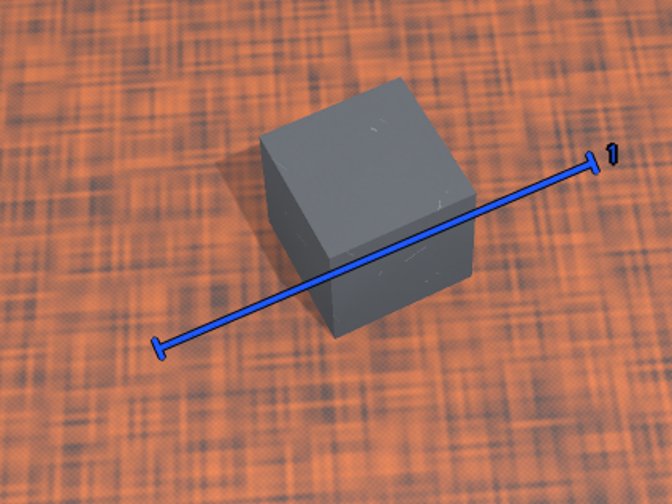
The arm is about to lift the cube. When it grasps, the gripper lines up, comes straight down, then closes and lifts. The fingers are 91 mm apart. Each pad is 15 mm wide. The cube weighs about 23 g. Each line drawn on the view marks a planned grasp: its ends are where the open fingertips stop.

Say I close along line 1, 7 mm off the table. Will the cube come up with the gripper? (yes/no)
yes
